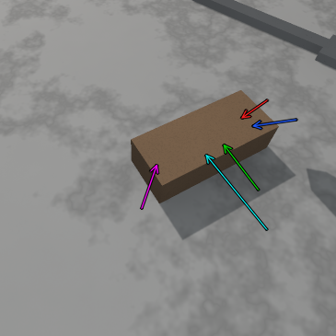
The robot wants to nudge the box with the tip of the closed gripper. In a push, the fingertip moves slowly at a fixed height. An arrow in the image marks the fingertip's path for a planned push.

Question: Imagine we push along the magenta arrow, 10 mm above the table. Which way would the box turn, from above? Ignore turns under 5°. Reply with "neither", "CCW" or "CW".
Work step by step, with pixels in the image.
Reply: The push goes from (141, 208) to (156, 165).
In the image, it goes mostly up.
The center of mass is at (202, 143).
The push's line passes left of the center of mass.
Pushing up, left of the center of mass, turns it clockwise.
Answer: CW
